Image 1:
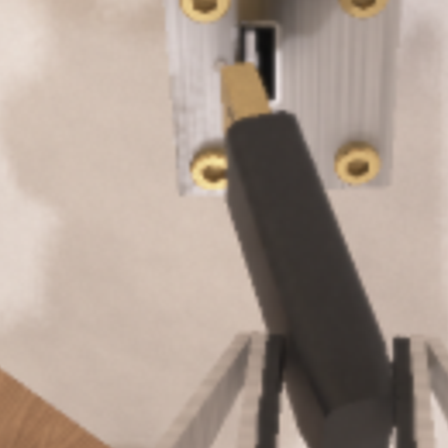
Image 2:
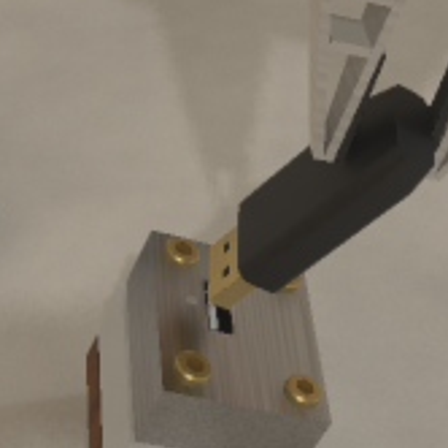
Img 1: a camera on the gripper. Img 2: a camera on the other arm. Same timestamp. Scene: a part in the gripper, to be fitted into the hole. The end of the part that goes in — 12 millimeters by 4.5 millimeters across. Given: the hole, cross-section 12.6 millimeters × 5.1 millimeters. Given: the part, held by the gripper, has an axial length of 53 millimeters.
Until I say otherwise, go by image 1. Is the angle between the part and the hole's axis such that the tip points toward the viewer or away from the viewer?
toward

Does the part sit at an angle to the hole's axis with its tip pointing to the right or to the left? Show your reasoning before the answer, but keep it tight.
Tip at [237, 95]
50 mm back along its center line: [350, 416]
If it were straight, that would be at [246, 372]
The difference has a component of 104.6 px to the right
At about 9.7 px/mm, that's 104.6 / 9.7 = 10.8 mm
Its rear end leans asin(10.8 / 50) = 12° that way, so its tip points to the left
Final answer: left

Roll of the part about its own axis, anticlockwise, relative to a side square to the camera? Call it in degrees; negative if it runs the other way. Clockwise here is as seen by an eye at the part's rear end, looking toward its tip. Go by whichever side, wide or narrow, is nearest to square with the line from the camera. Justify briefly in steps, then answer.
Across its tip, its midline runs from [220, 97] to [253, 92]
Square to the camera, that would run from [221, 100] to [252, 89]
So it's rolled about 13° clockwise
Final answer: -13

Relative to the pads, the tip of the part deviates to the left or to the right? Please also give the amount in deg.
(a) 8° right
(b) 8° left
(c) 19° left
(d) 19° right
c
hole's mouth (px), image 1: [257, 64]
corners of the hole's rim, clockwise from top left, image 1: [238, 26], [275, 25], [276, 100], [241, 102]
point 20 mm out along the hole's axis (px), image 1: [263, 148]
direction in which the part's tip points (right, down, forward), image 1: [-0.30, -0.69, 0.66]
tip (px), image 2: [218, 278]
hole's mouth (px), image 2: [218, 307]
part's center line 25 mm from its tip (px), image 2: [304, 211]
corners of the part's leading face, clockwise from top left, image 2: [208, 247], [228, 255], [227, 310], [207, 302]
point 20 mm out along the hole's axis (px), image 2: [261, 232]
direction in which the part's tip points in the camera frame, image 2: [-0.68, 0.44, 0.59]
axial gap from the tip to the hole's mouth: 7.2 mm
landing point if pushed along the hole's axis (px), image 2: [203, 305]
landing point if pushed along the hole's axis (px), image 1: [236, 66]
